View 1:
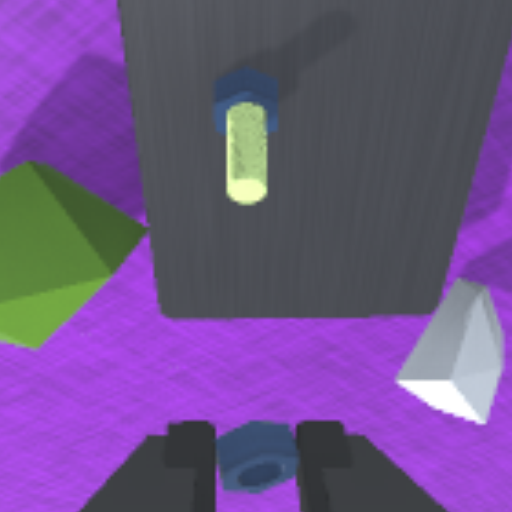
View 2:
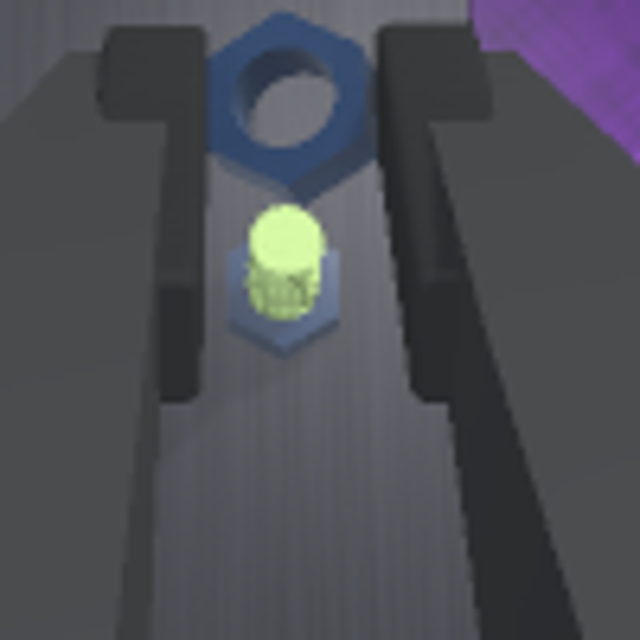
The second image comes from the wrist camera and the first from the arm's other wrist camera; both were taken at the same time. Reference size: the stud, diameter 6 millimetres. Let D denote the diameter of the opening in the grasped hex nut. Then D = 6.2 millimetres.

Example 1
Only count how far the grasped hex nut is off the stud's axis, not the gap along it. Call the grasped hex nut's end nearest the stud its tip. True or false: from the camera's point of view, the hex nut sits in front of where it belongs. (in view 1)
True
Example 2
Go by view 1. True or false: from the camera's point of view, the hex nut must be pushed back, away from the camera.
True
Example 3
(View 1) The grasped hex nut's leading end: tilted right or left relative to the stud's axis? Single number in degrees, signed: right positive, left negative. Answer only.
-13
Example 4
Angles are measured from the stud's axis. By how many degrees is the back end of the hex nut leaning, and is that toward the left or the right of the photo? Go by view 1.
13°, toward the right.
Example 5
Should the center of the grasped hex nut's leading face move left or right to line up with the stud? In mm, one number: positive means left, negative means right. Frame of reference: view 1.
+0.2
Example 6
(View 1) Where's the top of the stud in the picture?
[247, 191]
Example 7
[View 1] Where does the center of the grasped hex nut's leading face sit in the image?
[251, 439]
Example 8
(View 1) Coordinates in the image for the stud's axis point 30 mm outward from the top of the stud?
[249, 368]
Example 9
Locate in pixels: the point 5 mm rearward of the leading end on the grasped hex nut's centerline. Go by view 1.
[260, 474]
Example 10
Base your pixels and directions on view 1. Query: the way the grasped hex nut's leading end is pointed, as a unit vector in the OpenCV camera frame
[-0.22, -0.88, 0.42]
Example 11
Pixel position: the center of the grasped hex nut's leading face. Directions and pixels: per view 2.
[300, 122]
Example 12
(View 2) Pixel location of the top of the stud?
[286, 240]
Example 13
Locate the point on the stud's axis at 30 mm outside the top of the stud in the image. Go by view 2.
[295, 119]
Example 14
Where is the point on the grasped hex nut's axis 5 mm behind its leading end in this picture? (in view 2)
[283, 97]
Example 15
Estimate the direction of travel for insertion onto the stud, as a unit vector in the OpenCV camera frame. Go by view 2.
[0.01, 0.32, 0.95]
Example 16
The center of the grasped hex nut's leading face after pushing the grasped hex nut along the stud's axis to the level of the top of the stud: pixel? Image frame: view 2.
[285, 296]
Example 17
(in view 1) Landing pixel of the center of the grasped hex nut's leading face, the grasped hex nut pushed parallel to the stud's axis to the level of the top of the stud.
[248, 170]
